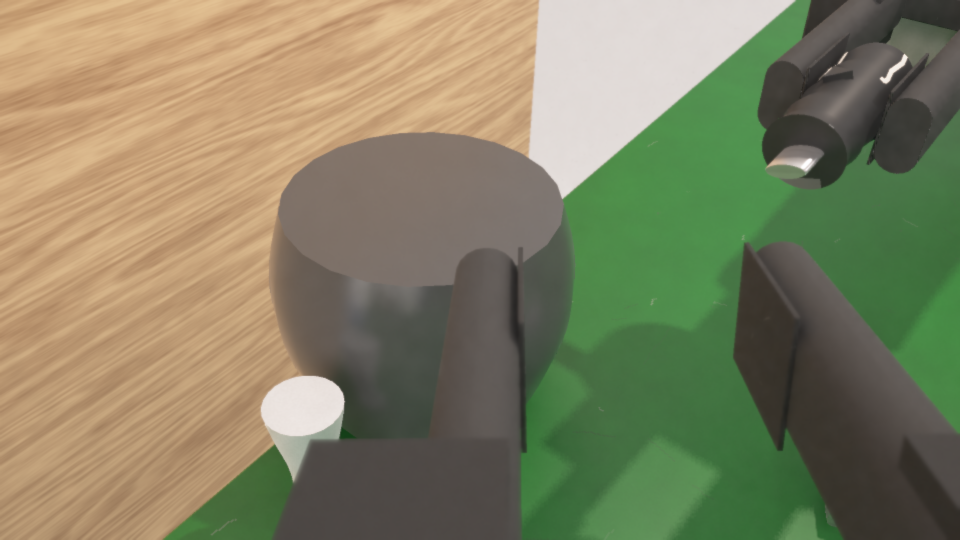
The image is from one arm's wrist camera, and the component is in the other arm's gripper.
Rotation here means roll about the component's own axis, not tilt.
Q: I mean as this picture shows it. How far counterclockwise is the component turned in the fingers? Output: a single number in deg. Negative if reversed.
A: +20

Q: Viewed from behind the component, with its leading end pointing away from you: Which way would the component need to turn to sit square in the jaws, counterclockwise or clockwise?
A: counterclockwise
